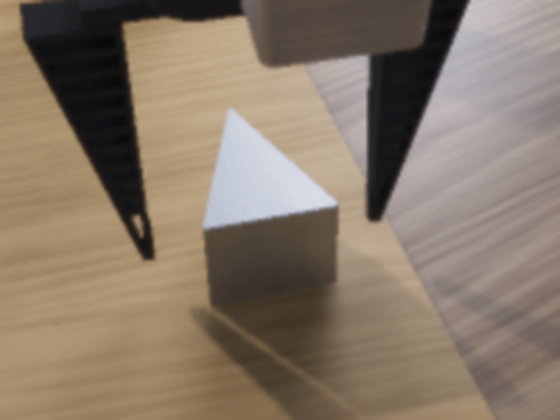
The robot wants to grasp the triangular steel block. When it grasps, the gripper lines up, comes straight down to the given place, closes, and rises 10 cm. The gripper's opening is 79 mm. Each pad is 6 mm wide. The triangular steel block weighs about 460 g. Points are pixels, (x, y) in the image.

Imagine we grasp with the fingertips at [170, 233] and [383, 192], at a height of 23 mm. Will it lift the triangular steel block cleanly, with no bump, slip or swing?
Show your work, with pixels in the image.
Way in: clear.
The fingers overlap it by 13 mm from their tips.
Width at the pads: 37 mm
Once gripped, the pads press on it about 20° from head-on.
Weight: about 460 g
Center of mass: [258, 216], 6 mm horizontally from the middle of where it's gripped
The pads can hold that.
Answer: Yes
